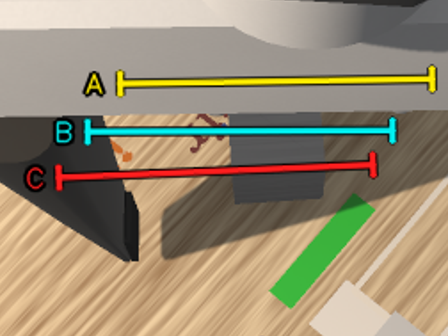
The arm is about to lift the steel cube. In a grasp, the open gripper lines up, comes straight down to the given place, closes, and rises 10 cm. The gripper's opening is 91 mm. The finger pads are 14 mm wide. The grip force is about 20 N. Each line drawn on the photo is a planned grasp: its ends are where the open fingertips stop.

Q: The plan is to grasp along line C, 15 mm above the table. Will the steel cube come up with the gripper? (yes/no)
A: yes
